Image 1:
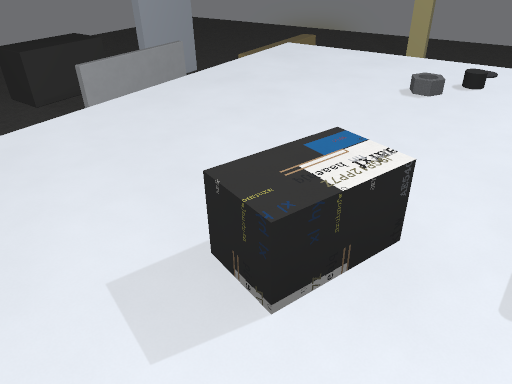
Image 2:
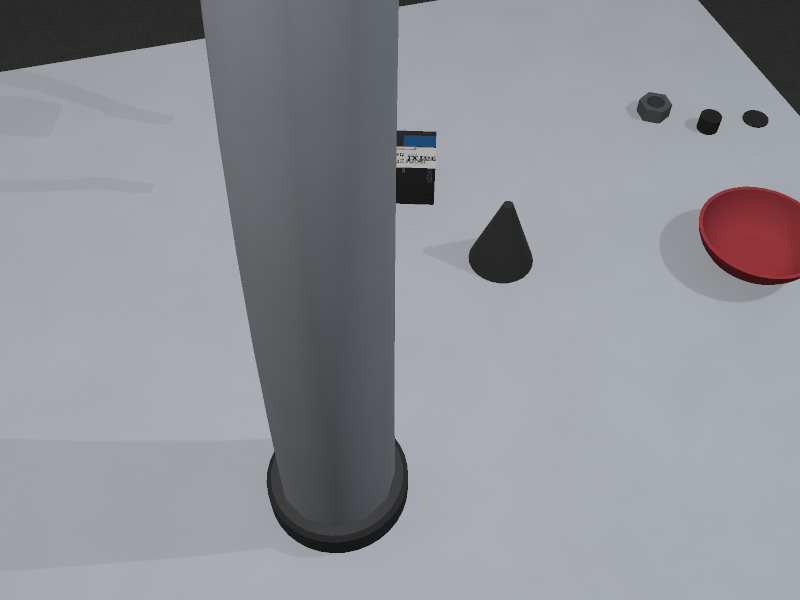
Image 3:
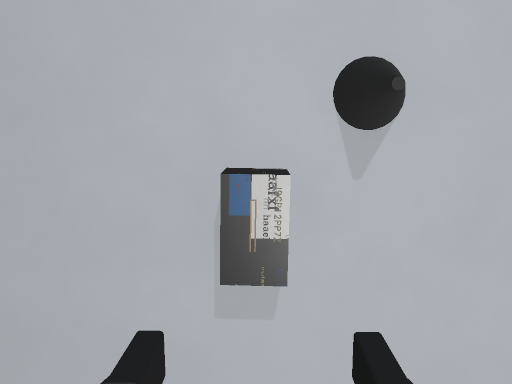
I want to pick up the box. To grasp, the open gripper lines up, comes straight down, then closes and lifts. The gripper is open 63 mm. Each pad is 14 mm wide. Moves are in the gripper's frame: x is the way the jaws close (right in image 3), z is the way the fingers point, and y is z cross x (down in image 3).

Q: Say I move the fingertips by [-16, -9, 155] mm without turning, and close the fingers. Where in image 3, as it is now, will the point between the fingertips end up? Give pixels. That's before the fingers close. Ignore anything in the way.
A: [238, 223]

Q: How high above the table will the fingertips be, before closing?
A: 10 mm

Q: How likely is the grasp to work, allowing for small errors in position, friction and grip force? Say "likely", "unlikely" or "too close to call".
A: unlikely

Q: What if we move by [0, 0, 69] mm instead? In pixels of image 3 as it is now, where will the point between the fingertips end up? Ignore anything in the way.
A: [259, 278]

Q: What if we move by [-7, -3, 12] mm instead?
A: [238, 328]
